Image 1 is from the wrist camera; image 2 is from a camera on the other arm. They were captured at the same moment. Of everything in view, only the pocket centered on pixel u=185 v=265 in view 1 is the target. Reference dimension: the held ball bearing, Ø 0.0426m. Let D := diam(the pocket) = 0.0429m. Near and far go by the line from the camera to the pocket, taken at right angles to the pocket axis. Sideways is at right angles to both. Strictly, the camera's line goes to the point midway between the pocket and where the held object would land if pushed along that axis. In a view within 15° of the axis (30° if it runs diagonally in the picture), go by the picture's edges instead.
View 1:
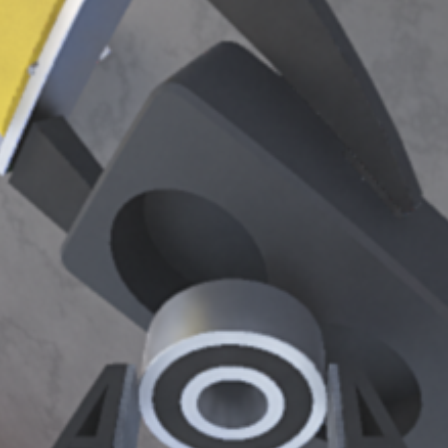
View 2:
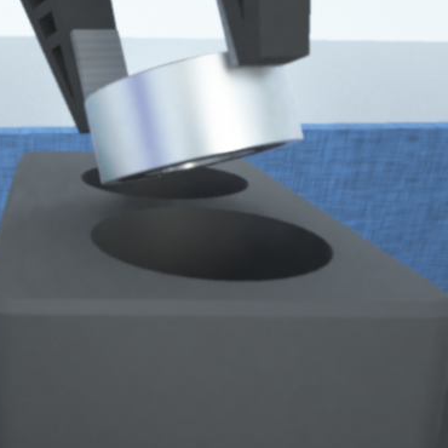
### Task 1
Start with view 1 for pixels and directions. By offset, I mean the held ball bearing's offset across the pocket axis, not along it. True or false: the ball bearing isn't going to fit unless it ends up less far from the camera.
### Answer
True
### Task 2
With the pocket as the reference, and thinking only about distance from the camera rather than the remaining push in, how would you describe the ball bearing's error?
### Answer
Further from the camera than the target
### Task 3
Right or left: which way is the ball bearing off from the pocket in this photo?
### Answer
It's off to the right.
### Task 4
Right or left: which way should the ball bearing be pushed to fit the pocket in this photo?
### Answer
It should be pushed to the left.
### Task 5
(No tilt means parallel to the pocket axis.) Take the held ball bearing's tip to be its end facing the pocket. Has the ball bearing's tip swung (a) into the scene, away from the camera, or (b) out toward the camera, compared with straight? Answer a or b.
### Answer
a
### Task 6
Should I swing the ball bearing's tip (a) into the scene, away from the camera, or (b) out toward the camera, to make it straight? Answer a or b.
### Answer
b
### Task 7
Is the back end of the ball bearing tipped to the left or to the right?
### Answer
right
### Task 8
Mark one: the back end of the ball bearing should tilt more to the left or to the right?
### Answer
left
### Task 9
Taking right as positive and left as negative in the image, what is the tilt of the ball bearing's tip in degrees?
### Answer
-18°
